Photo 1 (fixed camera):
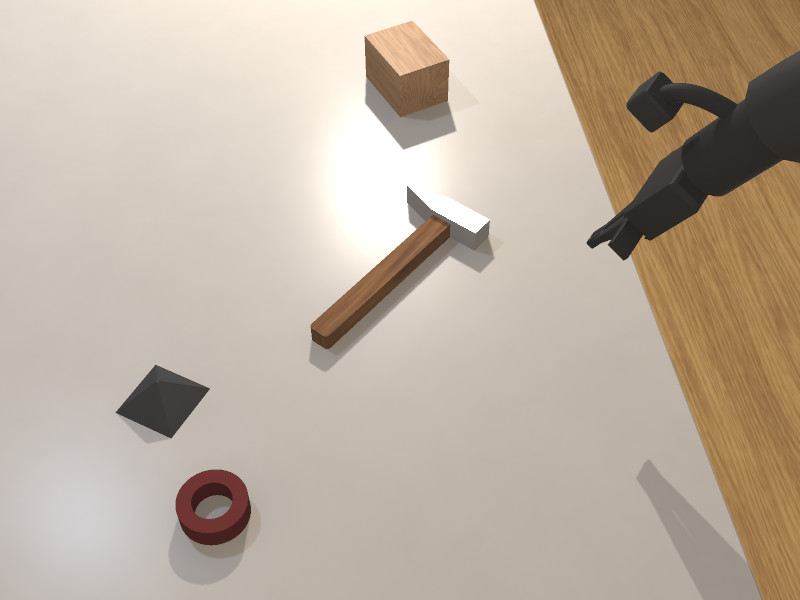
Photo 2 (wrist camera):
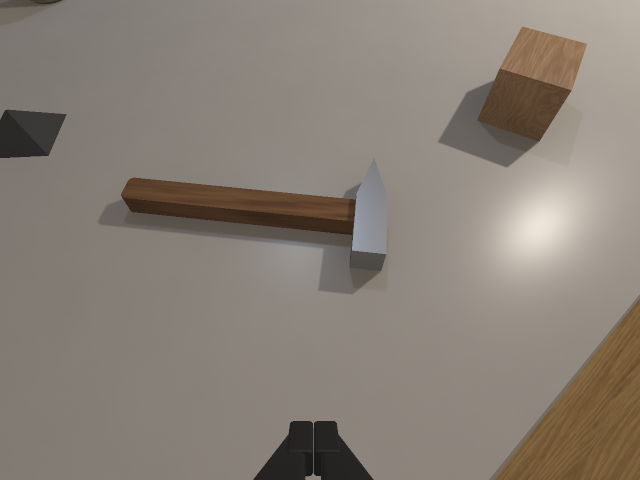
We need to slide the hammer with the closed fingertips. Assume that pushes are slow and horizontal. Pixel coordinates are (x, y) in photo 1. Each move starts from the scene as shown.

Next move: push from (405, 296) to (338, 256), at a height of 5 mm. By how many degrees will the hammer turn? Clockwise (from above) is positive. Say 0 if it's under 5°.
37

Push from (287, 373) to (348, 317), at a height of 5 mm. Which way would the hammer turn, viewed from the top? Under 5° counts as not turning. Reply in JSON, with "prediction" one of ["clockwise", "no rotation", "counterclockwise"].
{"prediction": "no rotation"}
